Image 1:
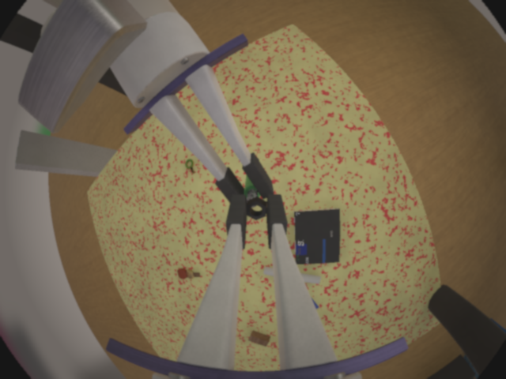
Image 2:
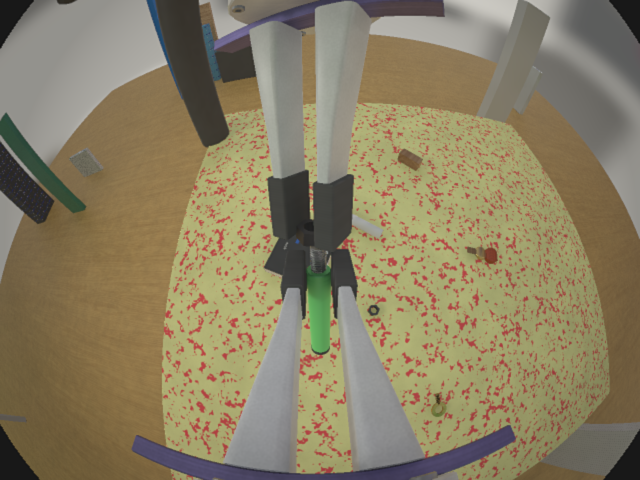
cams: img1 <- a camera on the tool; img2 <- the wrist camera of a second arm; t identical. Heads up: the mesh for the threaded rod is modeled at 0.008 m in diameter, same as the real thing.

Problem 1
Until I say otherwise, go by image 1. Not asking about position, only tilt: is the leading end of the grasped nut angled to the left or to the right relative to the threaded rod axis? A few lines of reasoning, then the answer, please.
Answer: Leading end at (257, 205)
10 mm back along its center line: (255, 213)
If it were straight, that would be at (257, 214)
The difference has a component of 2.0 px to the left
At about 1.61 px/mm, that's 2.0 / 1.61 = 1.2 mm
Its back end leans asin(1.2 / 10) = 7° that way, so its leading end points to the right
So: right
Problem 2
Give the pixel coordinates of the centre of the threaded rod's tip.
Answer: (252, 203)
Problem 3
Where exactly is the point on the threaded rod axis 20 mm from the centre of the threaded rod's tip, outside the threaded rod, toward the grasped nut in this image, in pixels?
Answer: (251, 221)
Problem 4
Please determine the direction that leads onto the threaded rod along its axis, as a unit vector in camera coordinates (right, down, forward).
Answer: [0.01, -0.47, 0.88]
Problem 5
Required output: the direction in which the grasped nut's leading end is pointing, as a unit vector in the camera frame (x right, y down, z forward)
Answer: [0.13, -0.43, 0.89]
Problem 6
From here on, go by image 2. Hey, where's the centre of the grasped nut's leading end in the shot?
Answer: (311, 238)
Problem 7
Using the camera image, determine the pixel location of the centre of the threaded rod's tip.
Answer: (318, 246)
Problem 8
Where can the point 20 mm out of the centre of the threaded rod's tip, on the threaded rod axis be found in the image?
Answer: (317, 206)
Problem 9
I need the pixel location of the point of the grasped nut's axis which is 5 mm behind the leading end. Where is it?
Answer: (312, 229)
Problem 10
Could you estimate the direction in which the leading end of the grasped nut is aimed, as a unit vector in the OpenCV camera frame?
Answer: [-0.08, 0.83, 0.56]
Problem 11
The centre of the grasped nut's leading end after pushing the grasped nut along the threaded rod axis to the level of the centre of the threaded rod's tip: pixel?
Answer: (311, 244)
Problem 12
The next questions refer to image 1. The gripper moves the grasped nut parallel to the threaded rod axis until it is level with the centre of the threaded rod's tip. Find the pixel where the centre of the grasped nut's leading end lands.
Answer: (257, 203)
